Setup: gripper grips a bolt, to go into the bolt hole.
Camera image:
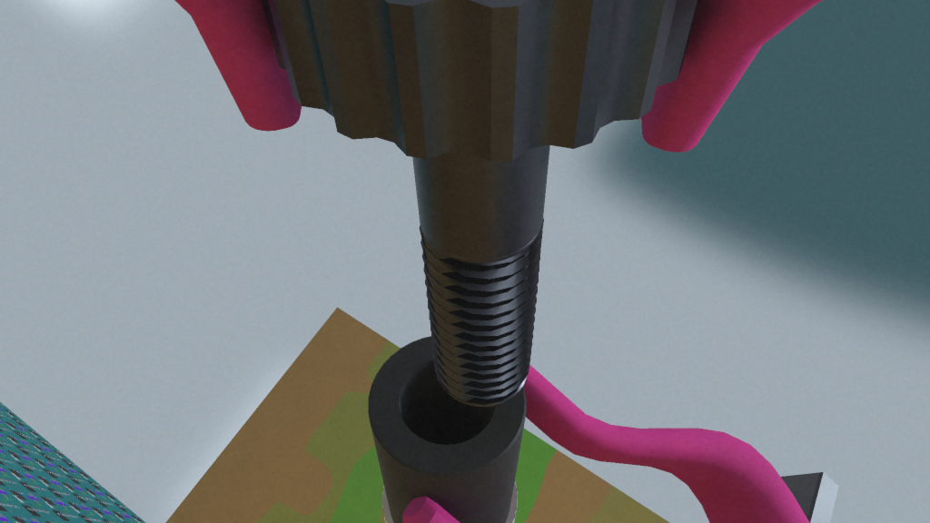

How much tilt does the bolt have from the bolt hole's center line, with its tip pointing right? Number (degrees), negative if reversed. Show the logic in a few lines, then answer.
Tip at (482, 368)
50 mm back along its center line: (480, 131)
If it were straight, that would be at (494, 131)
The difference has a component of 14.7 px left
At about 9.08 px/mm, that's 14.7 / 9.08 = 1.6 mm
Its rear end leans asin(1.6 / 50) = 2° that way, so its tip points right
=> 2
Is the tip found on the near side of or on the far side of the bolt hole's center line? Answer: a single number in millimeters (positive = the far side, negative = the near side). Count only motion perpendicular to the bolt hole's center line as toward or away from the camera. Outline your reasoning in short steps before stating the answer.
Tip at (482, 368), bolt hole at (447, 399)
Gap along the axis ≈ 6.9 mm
Pushed straight in, it lands at (481, 388)
Its miss has a component of 11.0 px to the far side
Scale that way ≈ 5.08 px/mm
Offset = 11.0 / 5.08 = 2.2 mm
=> 2.2
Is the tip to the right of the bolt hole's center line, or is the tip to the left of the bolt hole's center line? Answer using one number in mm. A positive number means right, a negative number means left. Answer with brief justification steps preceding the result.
Tip at (482, 368), bolt hole at (447, 399)
Gap along the axis ≈ 6.9 mm
Pushed straight in, it lands at (481, 388)
Its miss has a component of 33.7 px right
Scale that way ≈ 5.7 px/mm
Offset = 33.7 / 5.7 = 5.9 mm
=> 5.9
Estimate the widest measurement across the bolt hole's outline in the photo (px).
97
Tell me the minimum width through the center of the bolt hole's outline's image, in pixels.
86
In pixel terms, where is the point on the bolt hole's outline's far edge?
(448, 357)
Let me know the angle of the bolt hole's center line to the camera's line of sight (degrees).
28
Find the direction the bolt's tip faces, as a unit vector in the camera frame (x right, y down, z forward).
[0.03, 0.64, 0.77]
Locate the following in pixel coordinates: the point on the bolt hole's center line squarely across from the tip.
(446, 378)
